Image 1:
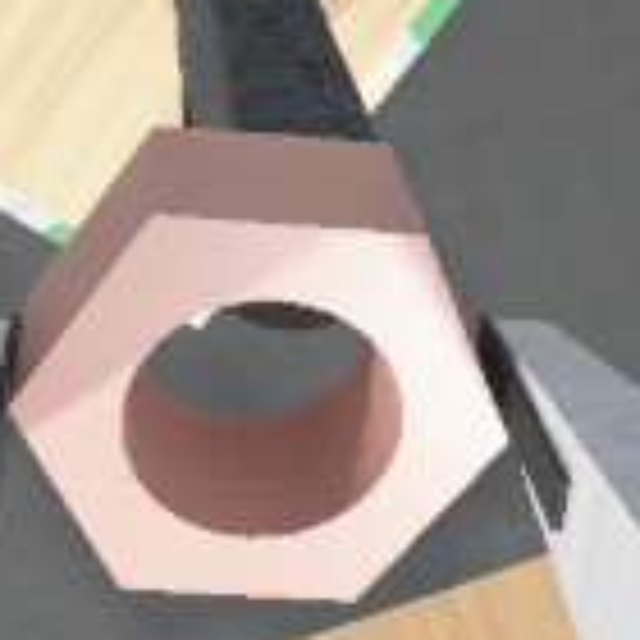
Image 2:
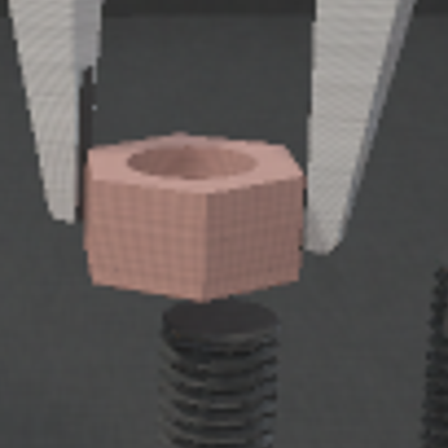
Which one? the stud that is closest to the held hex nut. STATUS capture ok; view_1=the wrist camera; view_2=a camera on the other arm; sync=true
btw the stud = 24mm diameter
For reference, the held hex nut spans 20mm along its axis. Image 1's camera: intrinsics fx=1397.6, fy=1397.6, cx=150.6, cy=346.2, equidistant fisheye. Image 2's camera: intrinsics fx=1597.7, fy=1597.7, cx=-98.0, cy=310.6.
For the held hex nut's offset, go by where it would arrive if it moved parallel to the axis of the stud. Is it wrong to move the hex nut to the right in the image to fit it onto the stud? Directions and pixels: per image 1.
No
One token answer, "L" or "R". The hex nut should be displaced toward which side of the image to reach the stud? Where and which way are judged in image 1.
R
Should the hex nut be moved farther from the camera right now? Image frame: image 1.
No
